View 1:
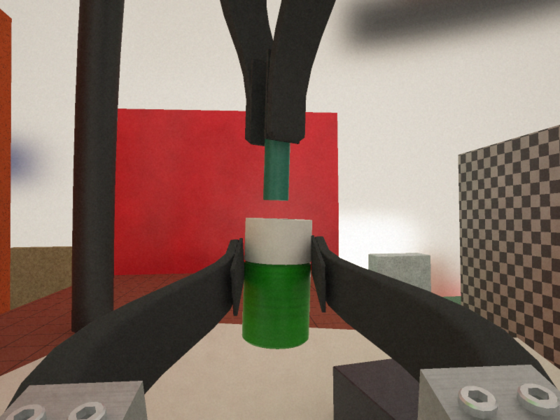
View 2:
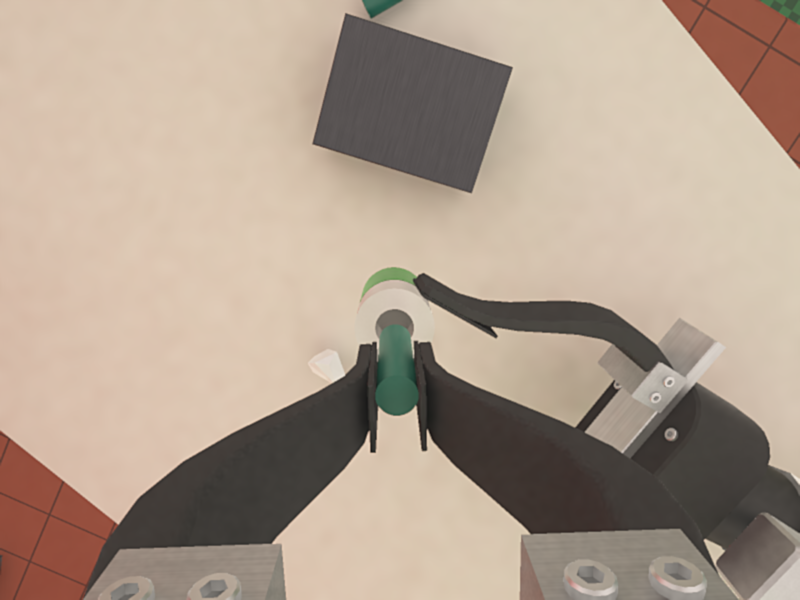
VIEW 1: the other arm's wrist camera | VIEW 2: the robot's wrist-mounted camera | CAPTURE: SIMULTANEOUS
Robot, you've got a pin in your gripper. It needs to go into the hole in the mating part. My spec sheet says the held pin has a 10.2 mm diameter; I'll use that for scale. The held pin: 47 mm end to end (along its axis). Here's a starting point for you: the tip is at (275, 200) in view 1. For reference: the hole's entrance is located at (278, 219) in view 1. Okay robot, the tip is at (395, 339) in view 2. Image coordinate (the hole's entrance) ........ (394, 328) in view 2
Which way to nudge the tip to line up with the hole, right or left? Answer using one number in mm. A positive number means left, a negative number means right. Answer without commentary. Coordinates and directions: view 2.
0

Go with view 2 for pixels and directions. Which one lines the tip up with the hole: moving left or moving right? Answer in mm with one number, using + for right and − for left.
0

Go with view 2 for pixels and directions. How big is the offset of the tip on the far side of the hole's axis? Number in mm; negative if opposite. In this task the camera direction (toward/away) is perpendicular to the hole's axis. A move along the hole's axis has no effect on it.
+2

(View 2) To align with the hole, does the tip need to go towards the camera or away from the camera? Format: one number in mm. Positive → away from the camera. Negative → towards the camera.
-2

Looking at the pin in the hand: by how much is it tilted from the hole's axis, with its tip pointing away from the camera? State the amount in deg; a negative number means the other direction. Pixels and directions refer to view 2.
0.0
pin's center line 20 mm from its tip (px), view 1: (277, 150)
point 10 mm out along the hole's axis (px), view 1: (279, 194)
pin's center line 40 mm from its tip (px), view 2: (396, 385)
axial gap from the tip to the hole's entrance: 8 mm
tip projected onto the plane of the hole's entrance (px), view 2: (395, 333)
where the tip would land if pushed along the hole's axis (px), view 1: (275, 219)

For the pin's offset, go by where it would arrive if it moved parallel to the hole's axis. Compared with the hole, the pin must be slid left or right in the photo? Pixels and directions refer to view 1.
Right

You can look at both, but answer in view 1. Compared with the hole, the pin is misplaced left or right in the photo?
Left
